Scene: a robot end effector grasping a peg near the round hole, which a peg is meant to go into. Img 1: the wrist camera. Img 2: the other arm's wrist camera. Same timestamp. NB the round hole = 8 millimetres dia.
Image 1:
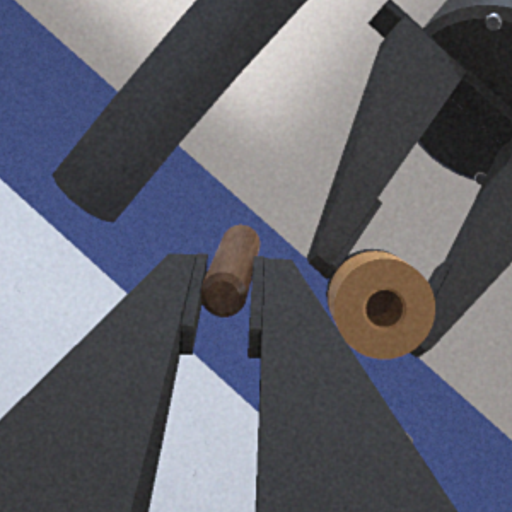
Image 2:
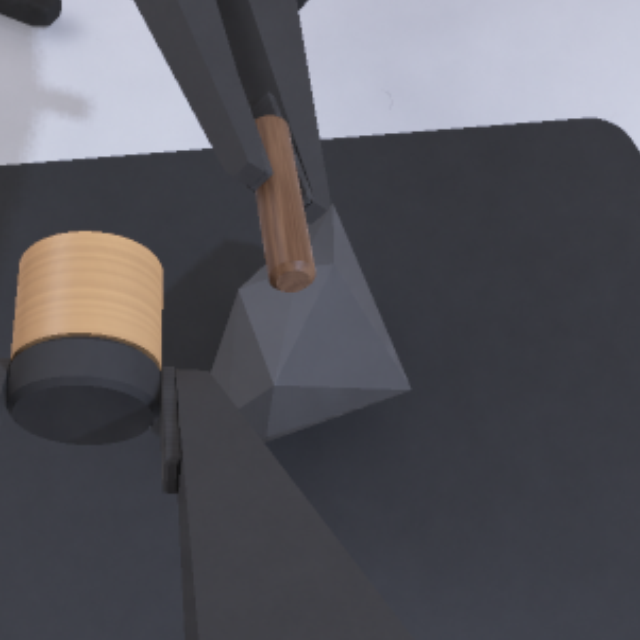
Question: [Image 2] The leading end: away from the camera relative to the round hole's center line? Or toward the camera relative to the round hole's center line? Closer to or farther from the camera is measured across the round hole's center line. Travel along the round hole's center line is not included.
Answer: Away
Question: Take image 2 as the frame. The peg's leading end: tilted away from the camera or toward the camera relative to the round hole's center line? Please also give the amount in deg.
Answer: 9° toward
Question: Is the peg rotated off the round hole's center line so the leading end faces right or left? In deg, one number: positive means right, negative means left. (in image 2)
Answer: 4
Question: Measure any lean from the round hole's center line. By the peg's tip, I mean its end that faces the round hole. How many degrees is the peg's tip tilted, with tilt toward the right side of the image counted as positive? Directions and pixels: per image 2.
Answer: 4°
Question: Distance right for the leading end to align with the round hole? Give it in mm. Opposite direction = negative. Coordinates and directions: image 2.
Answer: -31.4
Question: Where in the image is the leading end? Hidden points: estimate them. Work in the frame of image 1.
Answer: (241, 242)
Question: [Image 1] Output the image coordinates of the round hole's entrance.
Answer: (384, 309)
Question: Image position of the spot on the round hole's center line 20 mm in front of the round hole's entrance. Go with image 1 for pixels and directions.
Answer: (399, 325)
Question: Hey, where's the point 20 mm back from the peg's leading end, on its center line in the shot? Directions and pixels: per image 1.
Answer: (232, 268)
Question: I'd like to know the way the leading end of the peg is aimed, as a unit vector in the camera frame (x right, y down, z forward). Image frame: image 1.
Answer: [0.03, -0.22, 0.98]
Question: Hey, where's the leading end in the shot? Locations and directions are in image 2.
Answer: (293, 281)
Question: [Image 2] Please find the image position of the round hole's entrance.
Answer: (91, 272)
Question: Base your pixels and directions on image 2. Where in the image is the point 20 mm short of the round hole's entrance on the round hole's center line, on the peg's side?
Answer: (97, 166)
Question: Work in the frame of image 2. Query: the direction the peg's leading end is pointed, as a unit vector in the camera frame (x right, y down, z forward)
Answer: [0.07, 0.79, -0.61]
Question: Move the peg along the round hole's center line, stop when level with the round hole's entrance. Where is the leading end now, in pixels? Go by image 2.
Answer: (294, 311)
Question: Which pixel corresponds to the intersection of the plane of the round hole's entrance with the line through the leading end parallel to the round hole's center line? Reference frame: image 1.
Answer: (242, 239)
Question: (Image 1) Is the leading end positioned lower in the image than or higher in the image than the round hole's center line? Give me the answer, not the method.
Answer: Higher
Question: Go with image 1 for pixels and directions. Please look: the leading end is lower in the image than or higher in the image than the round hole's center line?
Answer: Higher
